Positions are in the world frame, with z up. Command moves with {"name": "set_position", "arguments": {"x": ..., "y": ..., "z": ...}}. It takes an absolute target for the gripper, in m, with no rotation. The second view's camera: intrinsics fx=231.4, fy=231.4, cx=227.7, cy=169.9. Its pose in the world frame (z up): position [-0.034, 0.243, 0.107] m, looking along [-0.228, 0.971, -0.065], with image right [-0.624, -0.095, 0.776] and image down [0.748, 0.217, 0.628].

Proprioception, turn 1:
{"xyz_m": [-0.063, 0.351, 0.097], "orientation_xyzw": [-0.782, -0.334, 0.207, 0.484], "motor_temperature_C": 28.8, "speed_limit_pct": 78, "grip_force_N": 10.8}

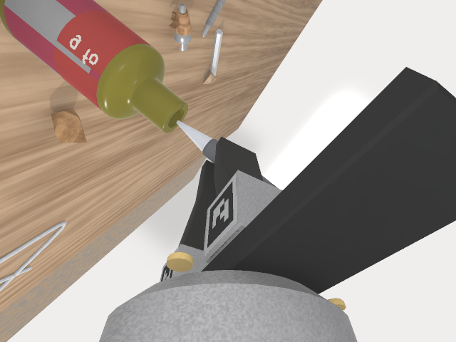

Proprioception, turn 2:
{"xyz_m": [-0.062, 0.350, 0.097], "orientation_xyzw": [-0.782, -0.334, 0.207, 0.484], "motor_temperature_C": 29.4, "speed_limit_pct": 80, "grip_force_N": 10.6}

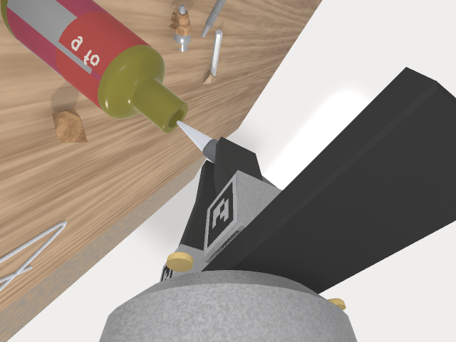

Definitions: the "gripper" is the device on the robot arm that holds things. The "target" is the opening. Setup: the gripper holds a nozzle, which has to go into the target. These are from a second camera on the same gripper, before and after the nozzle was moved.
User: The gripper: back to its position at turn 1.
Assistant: {"name": "set_position", "arguments": {"x": -0.063, "y": 0.351, "z": 0.097}}
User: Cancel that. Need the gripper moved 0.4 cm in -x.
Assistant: {"name": "set_position", "arguments": {"x": -0.066, "y": 0.350, "z": 0.097}}
